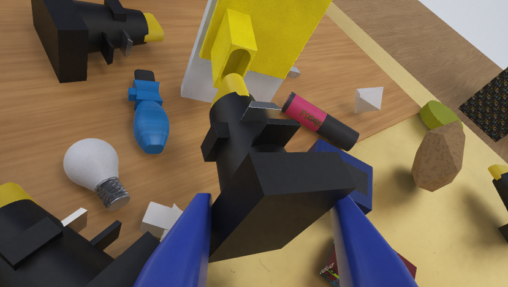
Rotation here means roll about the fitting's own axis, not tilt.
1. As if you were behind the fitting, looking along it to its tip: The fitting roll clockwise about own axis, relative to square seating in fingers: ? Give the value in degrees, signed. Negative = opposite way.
27

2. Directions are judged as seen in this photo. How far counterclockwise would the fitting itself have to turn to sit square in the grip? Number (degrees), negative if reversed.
27

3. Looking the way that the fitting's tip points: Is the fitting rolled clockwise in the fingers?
Yes

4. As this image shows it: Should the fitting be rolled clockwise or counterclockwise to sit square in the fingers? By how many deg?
27° counterclockwise
